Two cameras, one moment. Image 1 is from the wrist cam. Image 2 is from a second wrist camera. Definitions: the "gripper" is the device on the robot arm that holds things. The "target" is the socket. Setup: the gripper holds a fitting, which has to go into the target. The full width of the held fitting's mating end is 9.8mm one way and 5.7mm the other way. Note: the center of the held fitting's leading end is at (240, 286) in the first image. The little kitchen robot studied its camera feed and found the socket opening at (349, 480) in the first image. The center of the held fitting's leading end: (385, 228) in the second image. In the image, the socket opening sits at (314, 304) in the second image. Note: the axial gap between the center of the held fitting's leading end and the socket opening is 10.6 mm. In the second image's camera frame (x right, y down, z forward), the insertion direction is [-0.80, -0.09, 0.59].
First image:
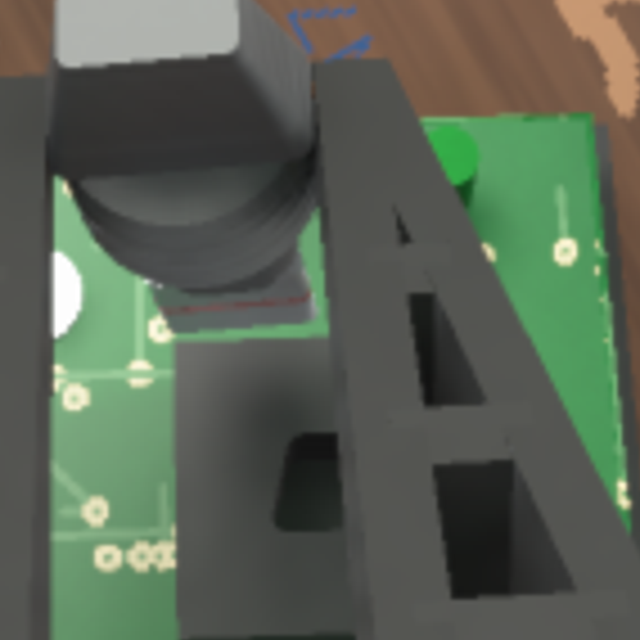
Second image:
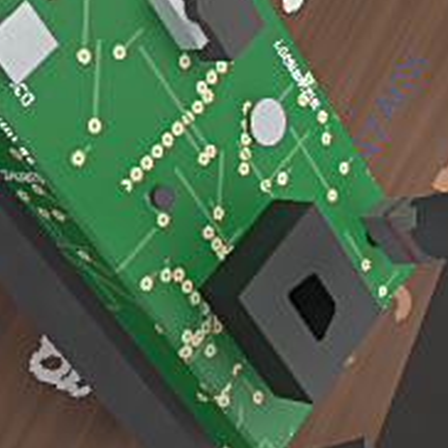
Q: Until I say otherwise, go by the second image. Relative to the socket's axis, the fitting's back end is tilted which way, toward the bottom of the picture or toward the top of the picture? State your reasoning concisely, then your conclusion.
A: Leading end at (385, 228)
10 mm back along its center line: (436, 227)
If it were straight, that would be at (439, 234)
The difference has a component of 5.7 px toward the top of the picture
At about 7.35 px/mm, that's 5.7 / 7.35 = 0.8 mm
Its back end leans asin(0.8 / 10) = 5° that way, so its leading end points toward the bottom of the picture
Answer: up
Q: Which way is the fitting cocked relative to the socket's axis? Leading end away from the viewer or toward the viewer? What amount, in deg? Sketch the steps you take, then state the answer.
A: Leading end at (385, 228)
10 mm back along its center line: (436, 227)
If it were straight, that would be at (439, 234)
The difference has a component of 3.5 px toward the viewer
At about 4.69 px/mm, that's 3.5 / 4.69 = 0.7 mm
Its back end leans asin(0.7 / 10) = 4° that way, so its leading end points away from the viewer
Answer: away, 4 degrees
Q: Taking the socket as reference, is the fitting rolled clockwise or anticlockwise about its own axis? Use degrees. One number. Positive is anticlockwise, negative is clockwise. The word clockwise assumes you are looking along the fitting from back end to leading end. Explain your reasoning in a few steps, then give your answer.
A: Across its leading end, its midline runs from (368, 205) to (401, 250)
Matched to the socket, that would run from (368, 204) to (401, 251)
So it's rolled about 1° anticlockwise
Answer: 1
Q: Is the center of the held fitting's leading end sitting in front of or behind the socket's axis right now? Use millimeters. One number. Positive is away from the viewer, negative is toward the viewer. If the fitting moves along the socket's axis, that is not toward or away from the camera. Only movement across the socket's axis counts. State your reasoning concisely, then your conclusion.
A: The second image: leading end at (385, 228), socket at (314, 304)
The first image: leading end at (240, 286), socket at (349, 480)
Let g be the gap along the axis, d the offset away from the second image's camera, and s the offset downward in the second image
s ≈ -12.1 mm
In the second image it looks 7.9 mm out along the axis: 0.72 g + 0.69 d + 0.03 s = 7.9
In the first image it looks -8.6 mm across the axis (right is positive): 0.65 d + 0.76 s = -8.6
Solving: g = 10.6 mm, d = 0.9 mm
Answer: 0.9
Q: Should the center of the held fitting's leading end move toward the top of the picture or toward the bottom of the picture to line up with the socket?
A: down
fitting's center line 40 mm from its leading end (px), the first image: (160, 60)
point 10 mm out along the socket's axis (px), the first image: (354, 442)
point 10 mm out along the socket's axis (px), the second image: (366, 312)
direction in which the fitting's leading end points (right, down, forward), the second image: [-0.76, 0.00, 0.65]
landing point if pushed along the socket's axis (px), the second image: (330, 222)
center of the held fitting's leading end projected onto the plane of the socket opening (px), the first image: (240, 331)
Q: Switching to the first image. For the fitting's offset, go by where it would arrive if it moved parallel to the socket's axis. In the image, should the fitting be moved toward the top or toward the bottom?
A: Bottom
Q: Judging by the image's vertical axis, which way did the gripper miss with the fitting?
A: Up
